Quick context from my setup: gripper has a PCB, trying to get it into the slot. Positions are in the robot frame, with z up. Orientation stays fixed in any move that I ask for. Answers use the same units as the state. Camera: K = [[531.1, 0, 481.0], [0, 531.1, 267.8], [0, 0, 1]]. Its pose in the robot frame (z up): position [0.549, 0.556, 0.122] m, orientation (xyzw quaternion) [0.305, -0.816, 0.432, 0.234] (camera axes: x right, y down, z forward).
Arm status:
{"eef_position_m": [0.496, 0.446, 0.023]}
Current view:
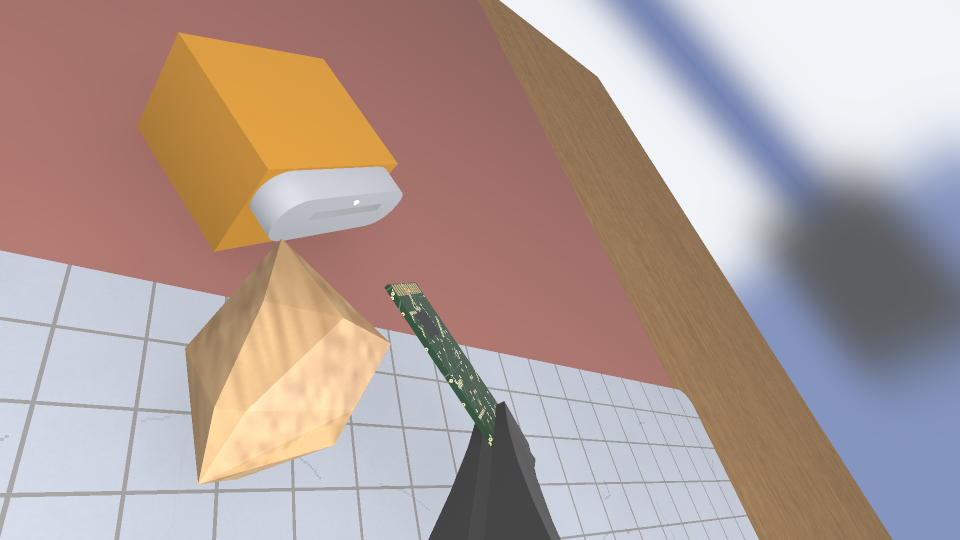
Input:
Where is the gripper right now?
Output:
[0.496, 0.446, 0.023]
